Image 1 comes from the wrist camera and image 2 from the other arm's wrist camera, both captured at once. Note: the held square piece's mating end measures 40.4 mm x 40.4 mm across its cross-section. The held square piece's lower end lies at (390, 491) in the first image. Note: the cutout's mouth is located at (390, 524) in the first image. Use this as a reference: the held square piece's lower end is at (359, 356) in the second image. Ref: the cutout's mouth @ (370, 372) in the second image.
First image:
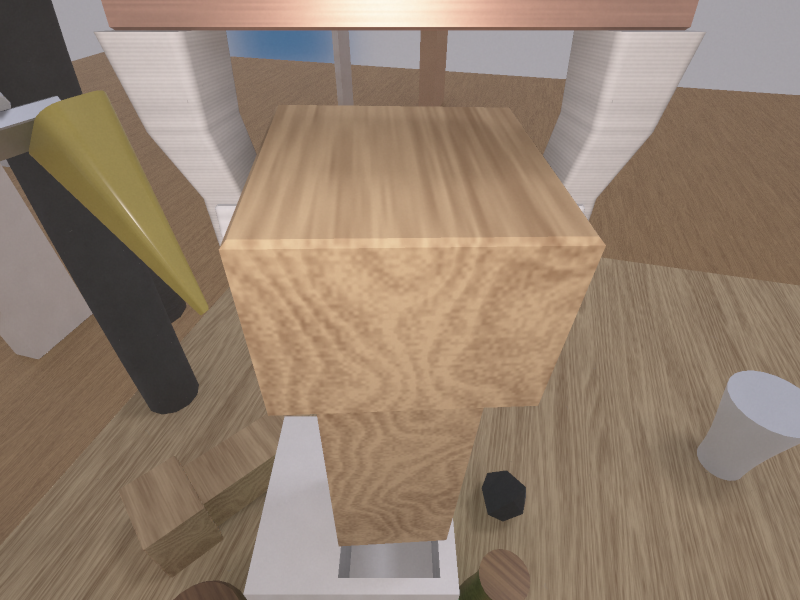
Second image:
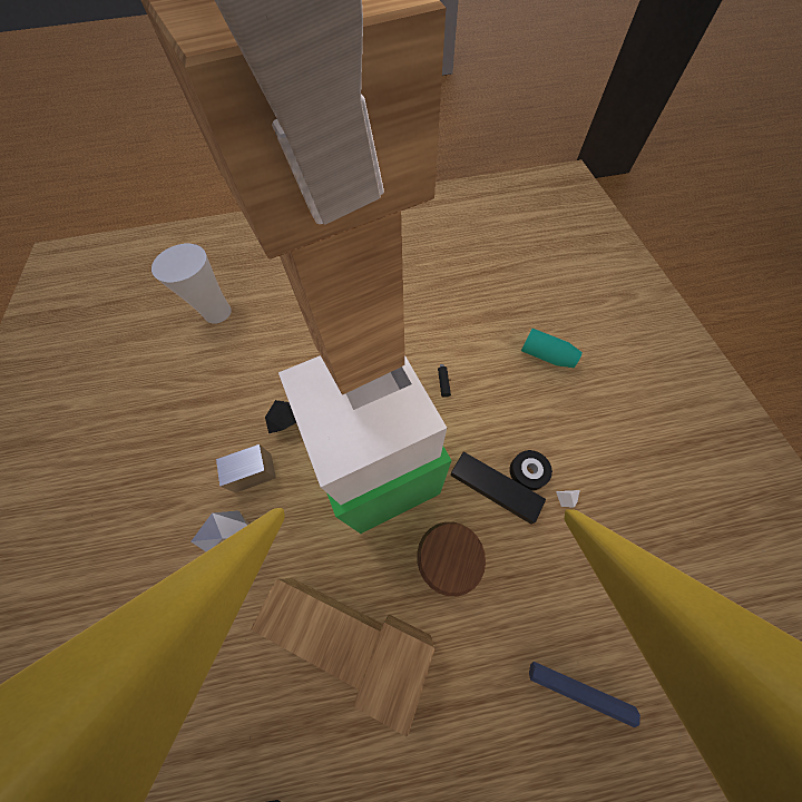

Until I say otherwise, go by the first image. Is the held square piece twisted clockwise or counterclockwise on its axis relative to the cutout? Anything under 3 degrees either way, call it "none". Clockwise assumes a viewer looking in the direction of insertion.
counterclockwise
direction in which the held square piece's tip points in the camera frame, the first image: [-0.03, 0.74, 0.67]
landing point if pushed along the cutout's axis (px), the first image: (390, 514)
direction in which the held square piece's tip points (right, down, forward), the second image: [0.03, 0.48, 0.88]
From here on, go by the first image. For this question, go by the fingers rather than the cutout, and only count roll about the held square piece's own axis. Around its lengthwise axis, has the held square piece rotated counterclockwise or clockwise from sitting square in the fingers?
counterclockwise
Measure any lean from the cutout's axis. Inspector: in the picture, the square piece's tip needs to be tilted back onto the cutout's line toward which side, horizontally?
Right
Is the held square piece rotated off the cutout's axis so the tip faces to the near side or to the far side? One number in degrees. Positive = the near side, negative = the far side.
-2
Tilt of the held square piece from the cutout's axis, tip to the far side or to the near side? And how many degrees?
far side, 2 degrees
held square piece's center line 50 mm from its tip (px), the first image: (393, 424)
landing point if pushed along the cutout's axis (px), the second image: (364, 374)
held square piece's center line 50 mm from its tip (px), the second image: (345, 293)
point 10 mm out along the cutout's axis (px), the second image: (368, 364)
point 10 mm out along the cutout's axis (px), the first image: (389, 514)
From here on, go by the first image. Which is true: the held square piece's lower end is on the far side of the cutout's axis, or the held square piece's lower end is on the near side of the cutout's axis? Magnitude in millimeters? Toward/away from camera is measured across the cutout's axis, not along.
far side, 5 mm
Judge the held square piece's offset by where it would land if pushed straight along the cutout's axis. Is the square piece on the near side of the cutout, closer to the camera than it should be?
No
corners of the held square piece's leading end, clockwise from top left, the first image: (344, 450), (430, 446), (442, 538), (342, 543)
